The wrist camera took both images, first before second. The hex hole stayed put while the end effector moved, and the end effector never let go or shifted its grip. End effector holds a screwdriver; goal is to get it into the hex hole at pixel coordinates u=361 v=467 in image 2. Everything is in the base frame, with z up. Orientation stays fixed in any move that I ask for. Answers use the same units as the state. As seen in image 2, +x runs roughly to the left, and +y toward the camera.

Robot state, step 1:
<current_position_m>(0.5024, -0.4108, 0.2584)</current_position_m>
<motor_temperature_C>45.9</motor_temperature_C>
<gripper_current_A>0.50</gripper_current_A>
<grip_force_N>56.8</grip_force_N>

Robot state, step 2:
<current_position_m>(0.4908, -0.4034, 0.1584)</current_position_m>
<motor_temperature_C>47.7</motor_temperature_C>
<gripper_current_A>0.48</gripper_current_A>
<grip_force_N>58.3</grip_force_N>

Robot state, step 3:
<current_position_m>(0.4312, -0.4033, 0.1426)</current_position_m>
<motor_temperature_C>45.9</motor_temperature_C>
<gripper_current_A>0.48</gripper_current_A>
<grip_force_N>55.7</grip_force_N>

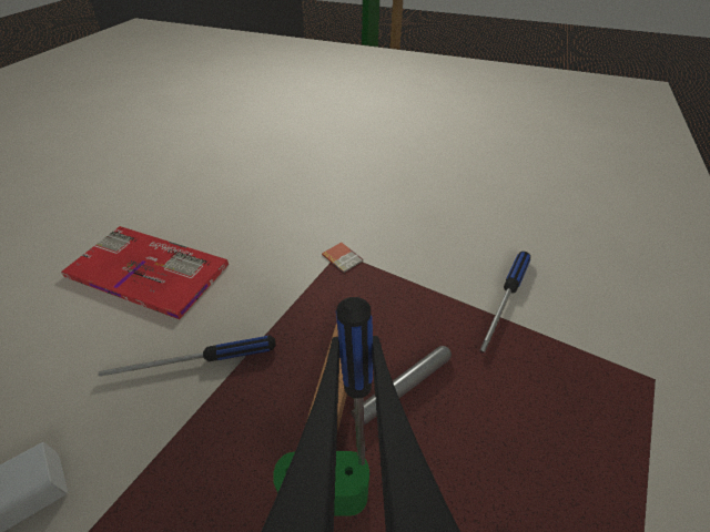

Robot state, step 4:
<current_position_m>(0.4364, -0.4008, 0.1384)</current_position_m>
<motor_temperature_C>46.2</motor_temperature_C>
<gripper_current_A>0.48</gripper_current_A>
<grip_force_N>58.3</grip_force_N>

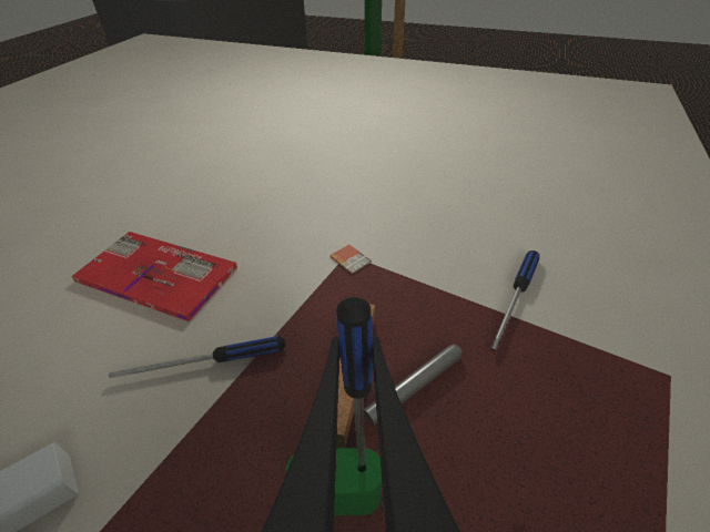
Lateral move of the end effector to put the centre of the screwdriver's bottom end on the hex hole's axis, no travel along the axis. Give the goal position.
(0.4365, -0.3986, 0.1384)
